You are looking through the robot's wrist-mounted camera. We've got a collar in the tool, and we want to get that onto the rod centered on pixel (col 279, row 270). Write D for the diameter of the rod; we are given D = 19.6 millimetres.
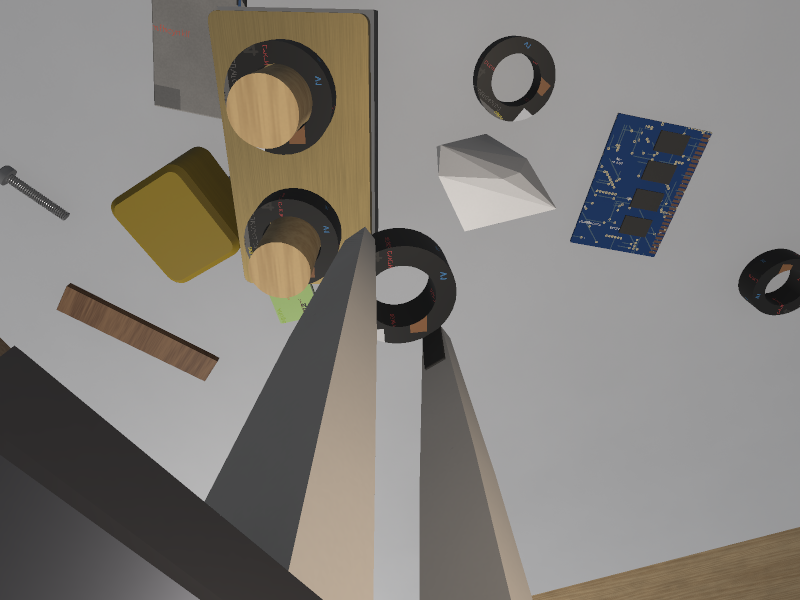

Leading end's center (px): (396, 276)
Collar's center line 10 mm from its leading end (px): (399, 292)
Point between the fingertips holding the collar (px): (399, 289)
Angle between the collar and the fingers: 8°
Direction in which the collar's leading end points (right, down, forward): [-0.12, -0.51, 0.85]
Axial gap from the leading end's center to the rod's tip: 0.0020 m
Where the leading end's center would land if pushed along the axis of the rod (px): (396, 273)
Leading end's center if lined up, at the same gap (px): (278, 273)

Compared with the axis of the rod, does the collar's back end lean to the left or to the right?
Right

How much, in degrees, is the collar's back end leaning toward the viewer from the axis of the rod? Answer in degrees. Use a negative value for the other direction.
0

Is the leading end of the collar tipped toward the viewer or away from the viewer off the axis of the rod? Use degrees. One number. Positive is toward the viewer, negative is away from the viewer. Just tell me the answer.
0
